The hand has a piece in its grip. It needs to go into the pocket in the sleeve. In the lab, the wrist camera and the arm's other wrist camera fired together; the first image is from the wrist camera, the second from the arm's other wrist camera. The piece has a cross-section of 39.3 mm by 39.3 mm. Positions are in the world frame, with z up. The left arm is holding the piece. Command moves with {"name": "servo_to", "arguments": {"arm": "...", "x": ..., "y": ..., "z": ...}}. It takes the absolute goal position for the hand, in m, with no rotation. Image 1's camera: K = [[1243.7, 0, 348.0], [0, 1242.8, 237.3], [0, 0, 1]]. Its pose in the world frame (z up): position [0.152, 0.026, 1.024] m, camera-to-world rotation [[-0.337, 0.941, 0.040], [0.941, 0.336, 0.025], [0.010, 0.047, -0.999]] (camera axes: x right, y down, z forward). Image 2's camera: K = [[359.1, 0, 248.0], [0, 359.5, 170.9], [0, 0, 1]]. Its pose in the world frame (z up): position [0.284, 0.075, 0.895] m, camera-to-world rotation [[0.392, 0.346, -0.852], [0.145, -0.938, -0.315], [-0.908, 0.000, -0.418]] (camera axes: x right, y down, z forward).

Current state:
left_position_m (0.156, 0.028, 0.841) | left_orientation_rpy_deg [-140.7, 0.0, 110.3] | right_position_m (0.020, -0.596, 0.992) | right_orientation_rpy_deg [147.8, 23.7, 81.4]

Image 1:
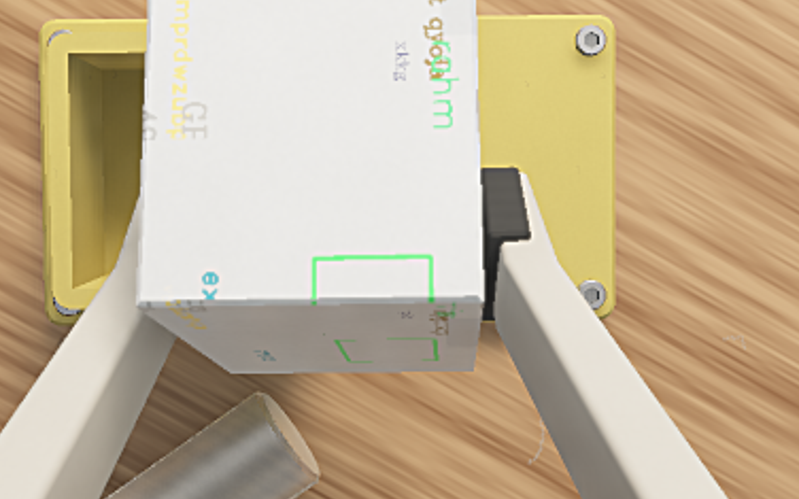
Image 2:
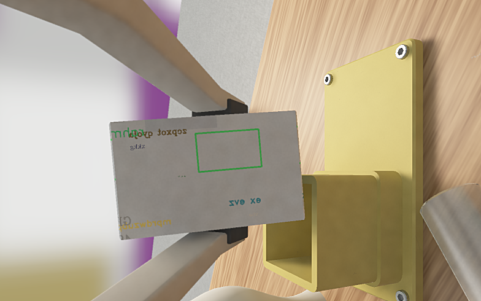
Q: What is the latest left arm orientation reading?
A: [-140.7, 0.0, 110.3]

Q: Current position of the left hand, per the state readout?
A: (0.156, 0.028, 0.841)

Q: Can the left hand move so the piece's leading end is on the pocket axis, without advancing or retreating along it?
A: {"name": "servo_to", "arguments": {"arm": "left", "x": 0.152, "y": -0.003, "z": 0.841}}

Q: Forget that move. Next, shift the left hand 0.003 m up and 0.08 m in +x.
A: {"name": "servo_to", "arguments": {"arm": "left", "x": 0.236, "y": 0.028, "z": 0.844}}
